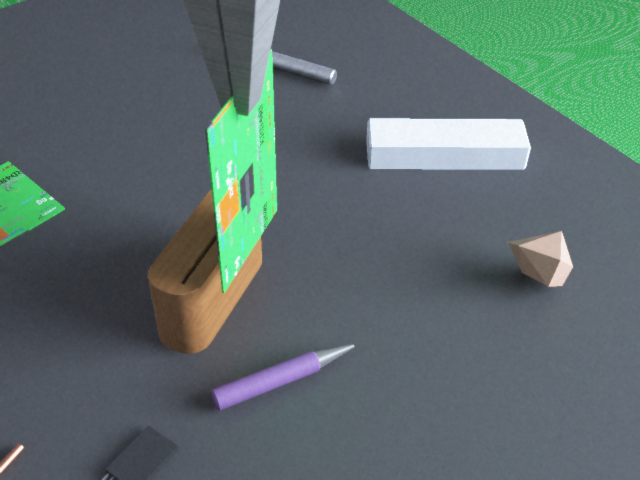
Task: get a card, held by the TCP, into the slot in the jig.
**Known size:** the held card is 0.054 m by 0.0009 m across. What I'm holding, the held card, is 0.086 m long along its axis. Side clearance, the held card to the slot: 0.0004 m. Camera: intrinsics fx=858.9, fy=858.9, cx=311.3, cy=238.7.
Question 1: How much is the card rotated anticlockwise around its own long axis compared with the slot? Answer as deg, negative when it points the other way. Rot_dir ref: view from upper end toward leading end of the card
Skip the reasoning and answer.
1
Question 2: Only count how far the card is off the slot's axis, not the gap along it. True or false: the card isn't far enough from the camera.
True
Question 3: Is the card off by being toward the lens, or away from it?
Toward the lens, 9.0 mm.
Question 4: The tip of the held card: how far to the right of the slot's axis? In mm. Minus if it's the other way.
16.0
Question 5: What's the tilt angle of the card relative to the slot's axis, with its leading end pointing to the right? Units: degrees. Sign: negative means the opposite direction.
0
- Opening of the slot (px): (213, 240)
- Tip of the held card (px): (250, 250)
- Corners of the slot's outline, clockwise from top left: (239, 202), (242, 203), (184, 282), (181, 281)
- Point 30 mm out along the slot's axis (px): (207, 190)
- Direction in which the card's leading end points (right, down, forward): [-0.01, 0.70, 0.71]
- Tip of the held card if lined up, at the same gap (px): (212, 238)
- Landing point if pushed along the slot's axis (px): (250, 252)
